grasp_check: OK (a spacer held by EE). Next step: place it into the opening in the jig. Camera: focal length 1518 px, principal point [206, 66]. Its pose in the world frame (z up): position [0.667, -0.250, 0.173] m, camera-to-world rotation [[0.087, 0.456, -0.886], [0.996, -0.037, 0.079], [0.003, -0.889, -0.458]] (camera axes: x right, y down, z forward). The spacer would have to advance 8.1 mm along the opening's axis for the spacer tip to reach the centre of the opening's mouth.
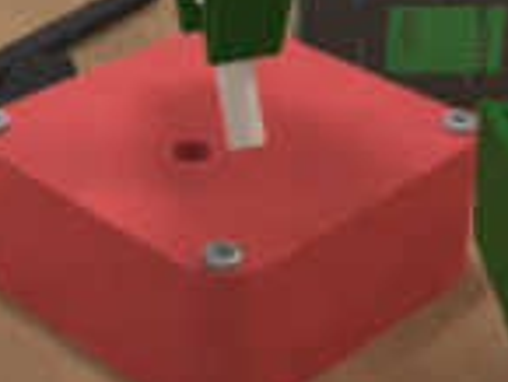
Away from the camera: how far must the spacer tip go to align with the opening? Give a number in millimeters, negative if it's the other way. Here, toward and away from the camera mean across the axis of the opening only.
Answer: 11.4
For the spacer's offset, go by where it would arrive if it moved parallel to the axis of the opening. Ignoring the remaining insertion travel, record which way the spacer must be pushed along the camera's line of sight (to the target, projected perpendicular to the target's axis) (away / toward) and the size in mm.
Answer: Away, 11.4 mm
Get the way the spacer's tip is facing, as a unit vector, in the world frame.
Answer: [0.36, 0.14, -0.92]
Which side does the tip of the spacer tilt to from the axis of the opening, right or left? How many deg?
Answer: right, 10 deg
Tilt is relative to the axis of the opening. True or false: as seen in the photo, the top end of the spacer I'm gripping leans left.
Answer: True
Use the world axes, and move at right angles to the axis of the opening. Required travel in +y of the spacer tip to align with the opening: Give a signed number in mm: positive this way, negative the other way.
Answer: -9.0
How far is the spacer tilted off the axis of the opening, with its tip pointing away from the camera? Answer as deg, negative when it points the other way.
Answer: -20
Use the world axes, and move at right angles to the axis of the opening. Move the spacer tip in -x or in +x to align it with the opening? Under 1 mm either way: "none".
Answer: -x
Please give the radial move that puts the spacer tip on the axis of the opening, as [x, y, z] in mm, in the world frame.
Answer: [-12.3, -9.0, 0.0]
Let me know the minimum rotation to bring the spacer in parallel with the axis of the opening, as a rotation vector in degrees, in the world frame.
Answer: [-8, 21, 0]
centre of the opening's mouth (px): [190, 150]
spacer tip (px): [246, 143]
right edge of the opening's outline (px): [210, 150]
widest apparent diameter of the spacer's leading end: 37 px
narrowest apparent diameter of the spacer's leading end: 6 px
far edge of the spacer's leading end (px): [247, 140]
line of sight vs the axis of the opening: 60 deg
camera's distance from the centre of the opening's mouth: 28.0 cm
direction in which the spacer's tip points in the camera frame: [0.17, 0.98, 0.12]
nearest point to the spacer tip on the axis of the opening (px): [190, 111]
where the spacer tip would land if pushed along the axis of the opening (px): [246, 183]
